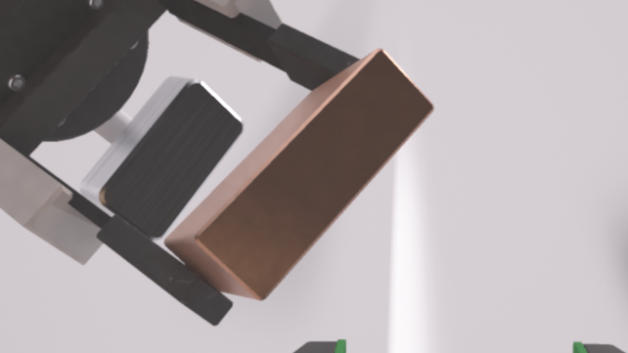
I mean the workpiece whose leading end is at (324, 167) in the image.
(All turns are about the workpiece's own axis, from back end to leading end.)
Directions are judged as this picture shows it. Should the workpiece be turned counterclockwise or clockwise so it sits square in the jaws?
Counterclockwise

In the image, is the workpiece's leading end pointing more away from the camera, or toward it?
Toward

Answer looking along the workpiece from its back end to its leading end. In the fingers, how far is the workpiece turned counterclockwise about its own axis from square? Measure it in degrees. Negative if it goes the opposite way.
5.0

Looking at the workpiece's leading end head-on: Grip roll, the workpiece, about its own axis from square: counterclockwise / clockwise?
Clockwise

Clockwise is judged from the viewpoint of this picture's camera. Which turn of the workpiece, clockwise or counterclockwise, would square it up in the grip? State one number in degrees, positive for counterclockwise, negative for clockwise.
5.0
